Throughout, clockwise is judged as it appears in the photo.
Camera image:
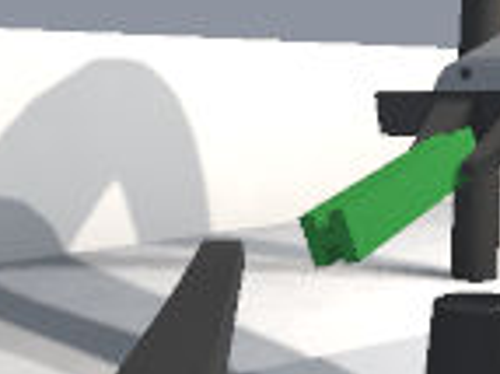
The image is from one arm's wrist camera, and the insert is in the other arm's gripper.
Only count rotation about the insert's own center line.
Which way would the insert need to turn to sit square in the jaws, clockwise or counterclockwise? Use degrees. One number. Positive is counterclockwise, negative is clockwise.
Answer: -14
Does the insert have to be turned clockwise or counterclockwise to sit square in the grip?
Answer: Clockwise
